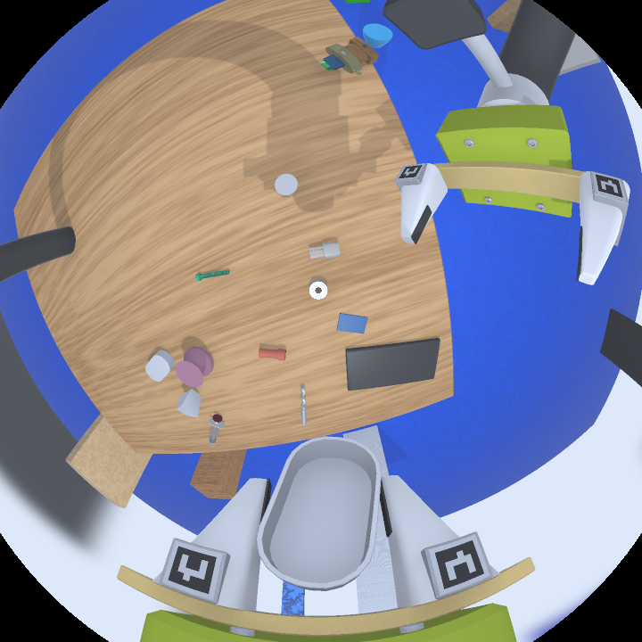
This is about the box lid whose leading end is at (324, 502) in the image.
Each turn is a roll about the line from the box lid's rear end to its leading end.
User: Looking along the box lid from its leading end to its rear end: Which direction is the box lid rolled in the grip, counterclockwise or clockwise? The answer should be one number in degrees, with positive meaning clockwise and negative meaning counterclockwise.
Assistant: 13
